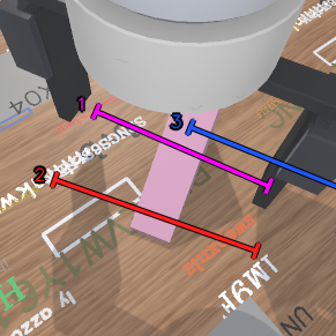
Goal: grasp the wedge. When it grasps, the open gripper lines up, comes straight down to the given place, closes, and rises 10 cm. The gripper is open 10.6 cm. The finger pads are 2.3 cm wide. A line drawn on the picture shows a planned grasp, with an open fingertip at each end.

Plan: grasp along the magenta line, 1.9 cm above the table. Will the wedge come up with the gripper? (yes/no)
yes
